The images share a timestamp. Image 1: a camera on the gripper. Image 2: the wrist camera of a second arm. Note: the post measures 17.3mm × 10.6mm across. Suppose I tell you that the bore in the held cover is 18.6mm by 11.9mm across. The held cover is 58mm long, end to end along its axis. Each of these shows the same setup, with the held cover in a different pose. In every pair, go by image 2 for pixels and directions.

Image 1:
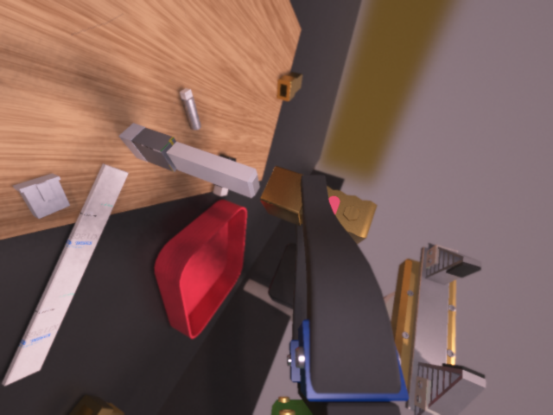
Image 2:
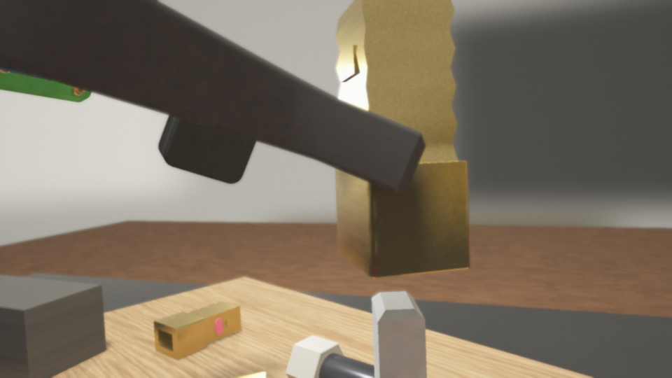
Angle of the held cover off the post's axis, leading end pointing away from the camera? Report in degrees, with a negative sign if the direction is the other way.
0
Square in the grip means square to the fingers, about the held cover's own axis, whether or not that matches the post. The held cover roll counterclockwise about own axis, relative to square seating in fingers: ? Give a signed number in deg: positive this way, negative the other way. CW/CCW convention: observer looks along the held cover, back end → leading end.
19
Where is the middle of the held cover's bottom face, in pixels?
(397, 258)
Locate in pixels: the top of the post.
(396, 299)
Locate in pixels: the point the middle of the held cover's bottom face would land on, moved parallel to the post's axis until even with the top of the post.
(399, 302)

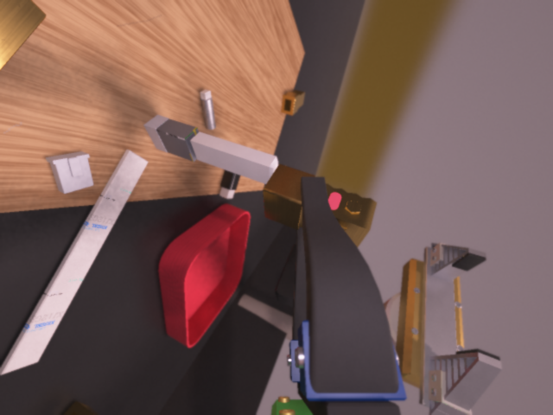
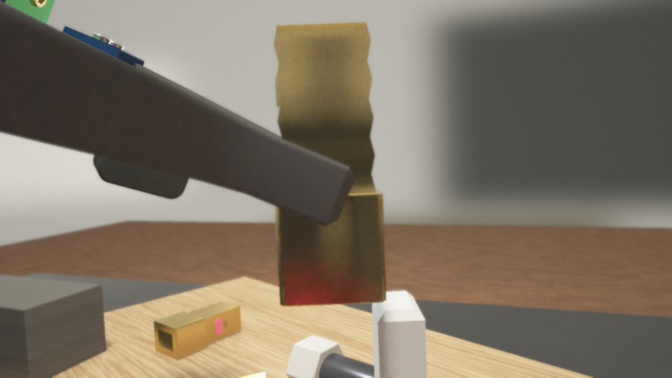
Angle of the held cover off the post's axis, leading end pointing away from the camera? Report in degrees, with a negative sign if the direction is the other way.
0
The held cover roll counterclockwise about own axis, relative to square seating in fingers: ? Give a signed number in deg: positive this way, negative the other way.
0
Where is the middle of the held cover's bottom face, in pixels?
(332, 285)
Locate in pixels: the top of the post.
(396, 299)
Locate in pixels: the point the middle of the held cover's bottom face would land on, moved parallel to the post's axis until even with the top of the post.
(333, 303)

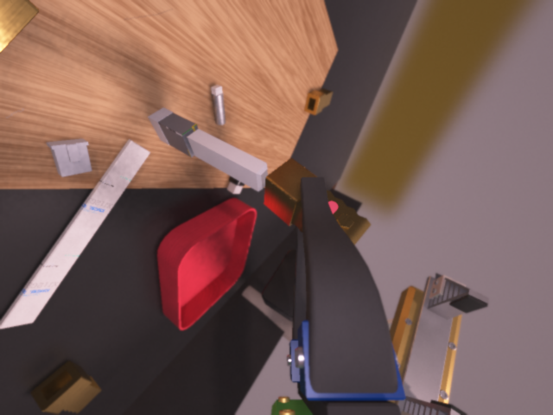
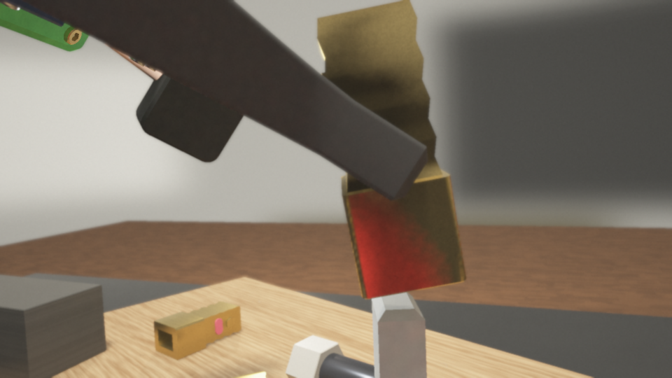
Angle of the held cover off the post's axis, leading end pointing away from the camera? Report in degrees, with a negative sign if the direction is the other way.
6
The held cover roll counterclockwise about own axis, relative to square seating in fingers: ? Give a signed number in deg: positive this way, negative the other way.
0
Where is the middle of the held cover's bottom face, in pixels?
(405, 267)
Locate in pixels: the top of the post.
(396, 299)
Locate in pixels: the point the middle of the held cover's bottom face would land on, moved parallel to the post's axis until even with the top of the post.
(406, 299)

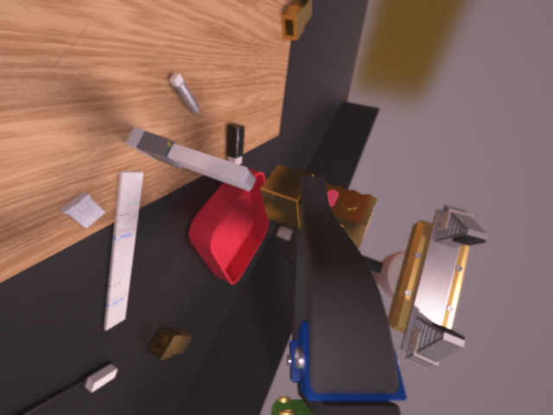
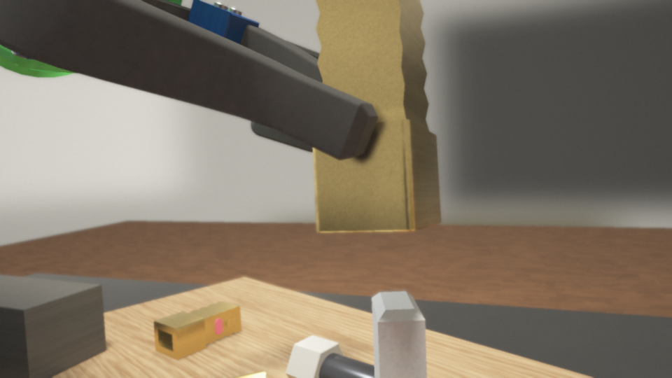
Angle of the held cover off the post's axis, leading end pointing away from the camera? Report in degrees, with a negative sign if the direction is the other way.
-6
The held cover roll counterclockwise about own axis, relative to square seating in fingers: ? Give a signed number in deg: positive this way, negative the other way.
0
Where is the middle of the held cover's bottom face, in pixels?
(383, 227)
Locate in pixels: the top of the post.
(396, 299)
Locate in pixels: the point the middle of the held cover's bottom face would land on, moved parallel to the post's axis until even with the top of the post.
(385, 300)

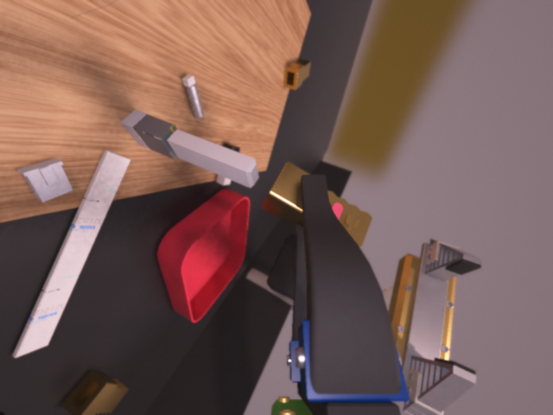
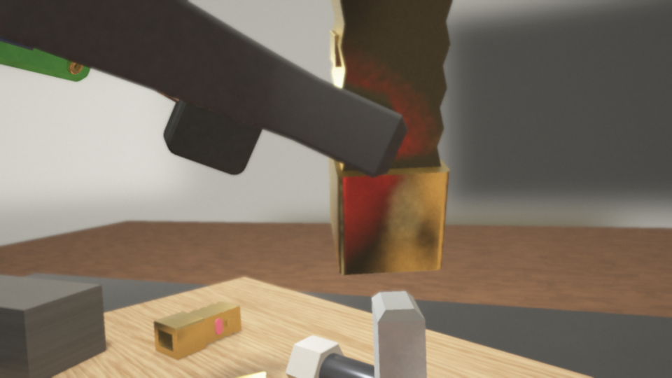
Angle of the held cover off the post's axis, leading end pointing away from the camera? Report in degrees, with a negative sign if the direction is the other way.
19
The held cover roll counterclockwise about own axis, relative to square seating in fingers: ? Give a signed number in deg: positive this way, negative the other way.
12
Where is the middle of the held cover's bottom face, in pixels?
(380, 239)
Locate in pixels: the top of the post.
(396, 299)
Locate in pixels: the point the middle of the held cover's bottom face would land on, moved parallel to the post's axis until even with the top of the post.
(382, 298)
